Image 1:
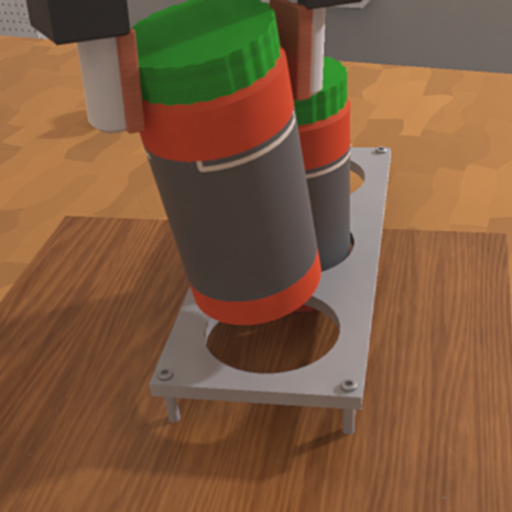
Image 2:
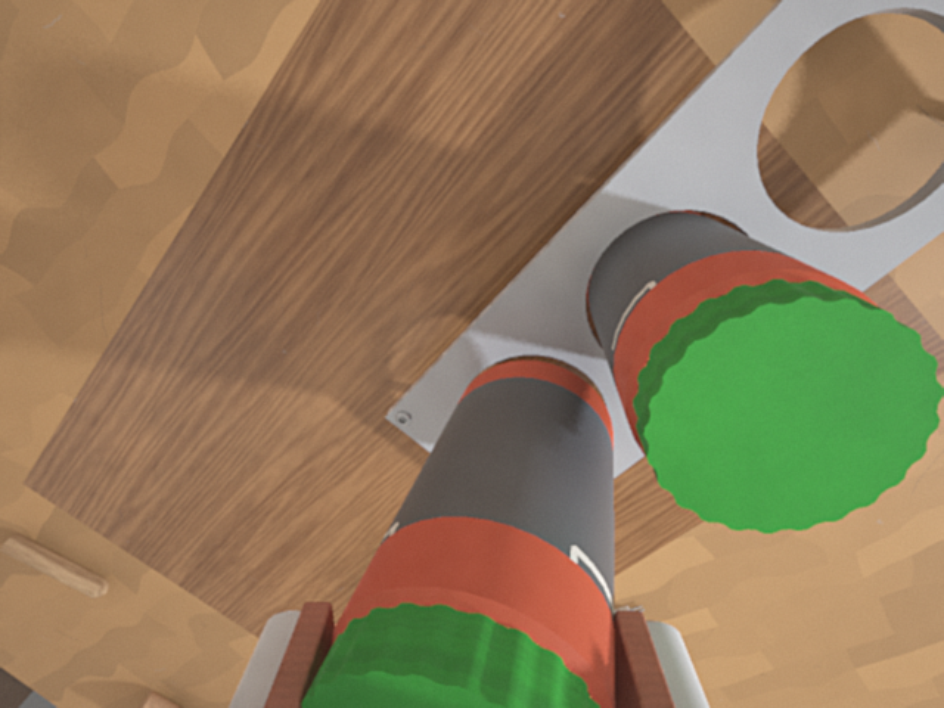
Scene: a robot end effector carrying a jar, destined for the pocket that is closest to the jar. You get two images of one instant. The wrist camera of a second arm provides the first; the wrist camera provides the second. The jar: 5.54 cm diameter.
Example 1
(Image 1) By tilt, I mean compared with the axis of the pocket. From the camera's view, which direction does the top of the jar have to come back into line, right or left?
Right

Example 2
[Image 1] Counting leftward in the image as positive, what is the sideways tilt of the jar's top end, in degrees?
7°

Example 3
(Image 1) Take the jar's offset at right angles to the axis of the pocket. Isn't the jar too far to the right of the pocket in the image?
No

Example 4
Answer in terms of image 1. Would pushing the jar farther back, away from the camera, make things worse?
Yes

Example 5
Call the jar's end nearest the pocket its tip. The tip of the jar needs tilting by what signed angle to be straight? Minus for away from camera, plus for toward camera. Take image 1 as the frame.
+5°

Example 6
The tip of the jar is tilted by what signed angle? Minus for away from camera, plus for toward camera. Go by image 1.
-5°
